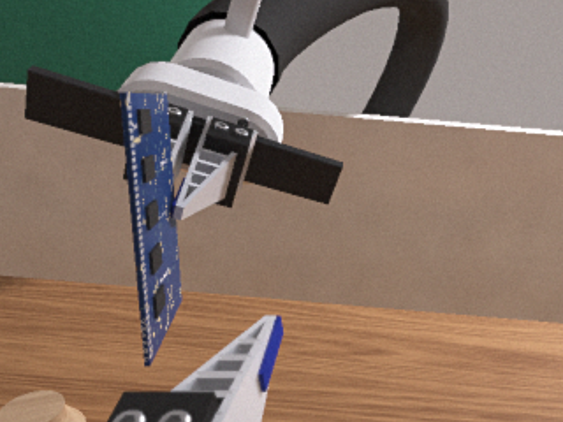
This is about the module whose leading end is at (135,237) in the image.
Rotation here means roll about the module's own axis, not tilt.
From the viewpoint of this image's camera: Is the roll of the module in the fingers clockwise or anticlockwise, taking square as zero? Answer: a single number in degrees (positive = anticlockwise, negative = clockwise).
17
